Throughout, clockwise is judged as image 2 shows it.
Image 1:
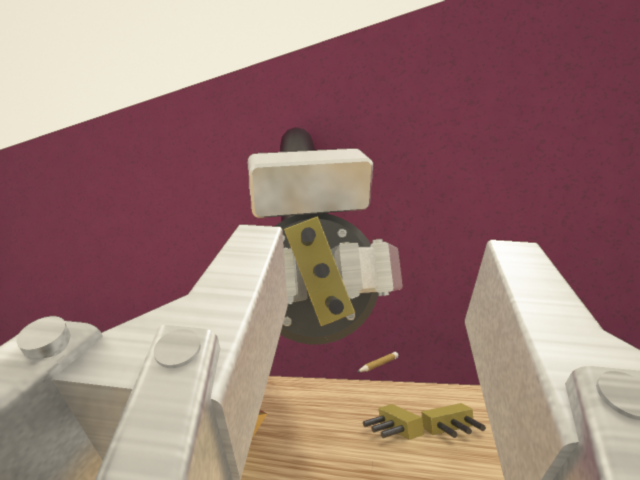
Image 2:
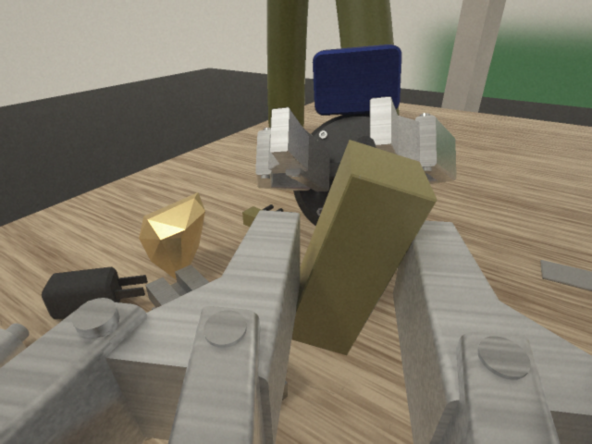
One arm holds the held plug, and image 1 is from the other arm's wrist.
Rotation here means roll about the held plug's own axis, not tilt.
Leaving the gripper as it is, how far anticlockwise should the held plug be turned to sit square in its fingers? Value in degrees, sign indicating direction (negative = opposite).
16
